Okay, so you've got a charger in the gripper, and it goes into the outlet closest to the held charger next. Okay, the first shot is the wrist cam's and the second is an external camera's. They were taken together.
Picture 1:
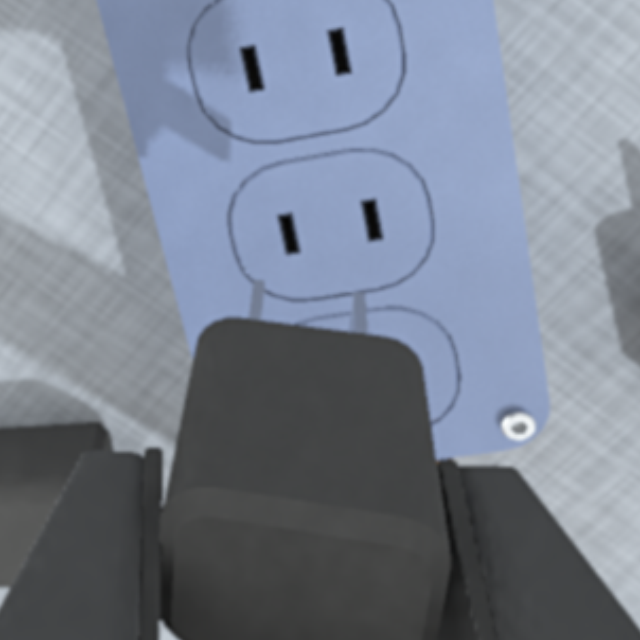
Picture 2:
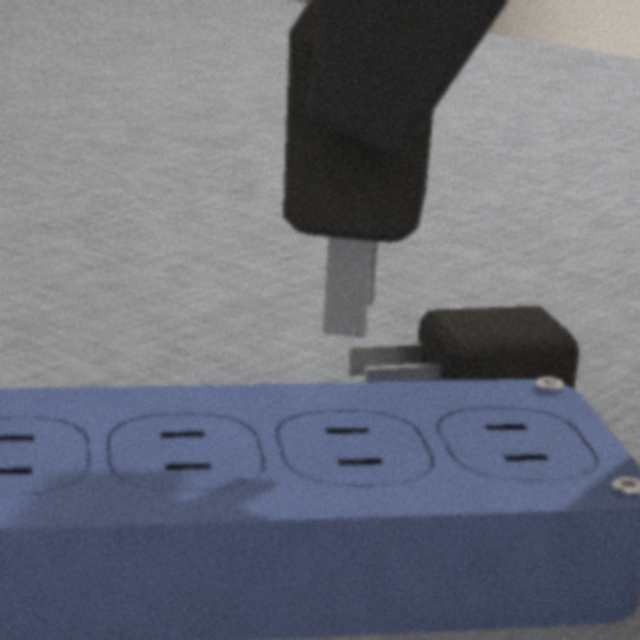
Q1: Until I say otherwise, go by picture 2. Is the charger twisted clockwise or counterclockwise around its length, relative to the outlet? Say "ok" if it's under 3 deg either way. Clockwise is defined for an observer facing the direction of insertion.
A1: clockwise

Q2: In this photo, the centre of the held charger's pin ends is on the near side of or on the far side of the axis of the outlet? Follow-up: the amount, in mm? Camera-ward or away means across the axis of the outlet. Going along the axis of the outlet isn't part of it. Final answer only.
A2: 5 mm to the near side

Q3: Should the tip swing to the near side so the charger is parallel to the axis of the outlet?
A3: yes

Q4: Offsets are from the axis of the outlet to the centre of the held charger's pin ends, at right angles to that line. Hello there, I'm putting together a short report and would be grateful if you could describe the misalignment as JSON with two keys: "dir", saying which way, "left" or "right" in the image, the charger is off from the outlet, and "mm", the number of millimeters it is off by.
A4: {"dir": "left", "mm": 2}

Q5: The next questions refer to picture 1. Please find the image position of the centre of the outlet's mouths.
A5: (330, 227)

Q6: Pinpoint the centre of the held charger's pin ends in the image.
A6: (307, 305)

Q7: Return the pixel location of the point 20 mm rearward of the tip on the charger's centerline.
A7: (303, 411)

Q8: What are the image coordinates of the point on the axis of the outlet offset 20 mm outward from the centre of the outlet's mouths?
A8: (342, 302)

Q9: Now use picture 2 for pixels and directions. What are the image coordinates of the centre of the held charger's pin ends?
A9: (348, 317)

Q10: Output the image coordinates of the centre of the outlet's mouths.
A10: (353, 446)

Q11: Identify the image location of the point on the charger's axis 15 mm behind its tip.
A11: (355, 222)

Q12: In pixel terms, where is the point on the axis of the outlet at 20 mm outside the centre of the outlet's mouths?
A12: (359, 328)

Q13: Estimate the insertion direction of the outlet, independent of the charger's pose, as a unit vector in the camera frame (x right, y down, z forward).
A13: [-0.05, 0.87, 0.50]

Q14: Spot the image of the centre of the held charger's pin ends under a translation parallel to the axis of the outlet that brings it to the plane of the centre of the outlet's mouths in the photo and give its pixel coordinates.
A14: (342, 457)

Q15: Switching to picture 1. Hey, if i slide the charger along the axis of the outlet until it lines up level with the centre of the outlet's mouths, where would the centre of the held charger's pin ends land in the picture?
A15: (297, 217)

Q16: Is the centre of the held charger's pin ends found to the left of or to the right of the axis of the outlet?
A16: left

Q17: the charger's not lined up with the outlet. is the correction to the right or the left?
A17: to the right

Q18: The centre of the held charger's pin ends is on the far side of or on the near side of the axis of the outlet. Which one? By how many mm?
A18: 2 mm to the near side
